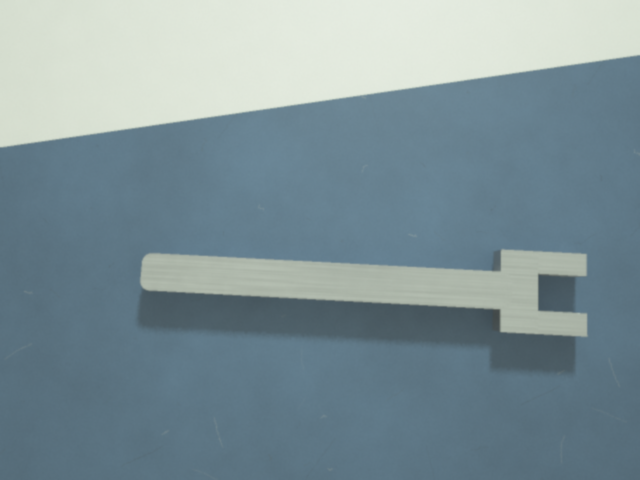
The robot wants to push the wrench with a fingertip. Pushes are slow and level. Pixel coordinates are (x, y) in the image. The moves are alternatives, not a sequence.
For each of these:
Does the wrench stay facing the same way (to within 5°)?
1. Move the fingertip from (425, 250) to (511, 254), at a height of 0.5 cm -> Yes
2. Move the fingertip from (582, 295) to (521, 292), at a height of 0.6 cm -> Yes
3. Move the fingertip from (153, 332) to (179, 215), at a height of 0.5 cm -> No
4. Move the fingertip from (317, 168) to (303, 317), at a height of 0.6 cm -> No
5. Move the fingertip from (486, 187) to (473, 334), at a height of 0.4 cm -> No
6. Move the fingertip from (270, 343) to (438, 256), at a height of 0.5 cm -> Yes
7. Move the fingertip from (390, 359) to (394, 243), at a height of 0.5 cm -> No
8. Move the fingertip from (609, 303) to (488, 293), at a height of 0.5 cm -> Yes
